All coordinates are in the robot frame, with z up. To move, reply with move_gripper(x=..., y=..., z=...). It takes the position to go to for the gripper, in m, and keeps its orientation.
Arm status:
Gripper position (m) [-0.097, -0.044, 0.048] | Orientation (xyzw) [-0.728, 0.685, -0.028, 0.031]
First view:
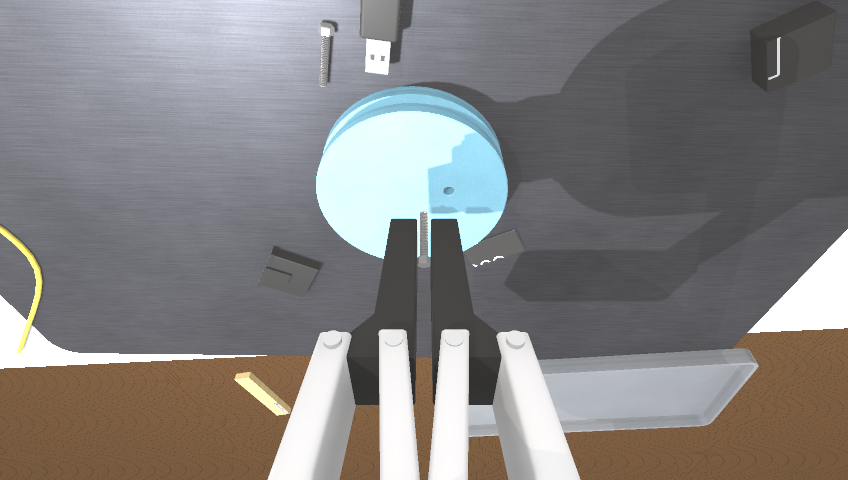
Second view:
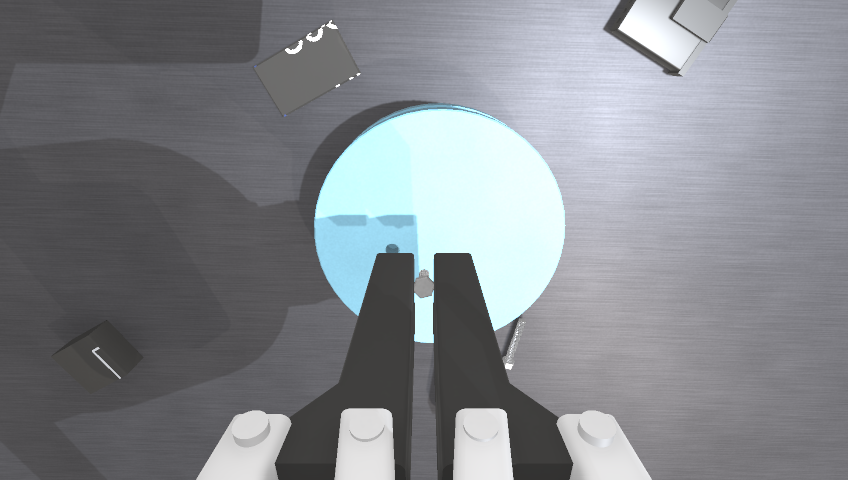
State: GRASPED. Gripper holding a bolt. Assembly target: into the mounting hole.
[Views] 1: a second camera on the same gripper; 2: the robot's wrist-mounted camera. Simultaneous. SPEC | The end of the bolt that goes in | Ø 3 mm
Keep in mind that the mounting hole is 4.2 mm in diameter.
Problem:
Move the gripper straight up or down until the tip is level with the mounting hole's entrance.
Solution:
move_gripper(x=-0.097, y=-0.044, z=0.034)

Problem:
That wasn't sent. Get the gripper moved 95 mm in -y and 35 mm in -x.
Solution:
move_gripper(x=-0.132, y=-0.139, z=0.048)
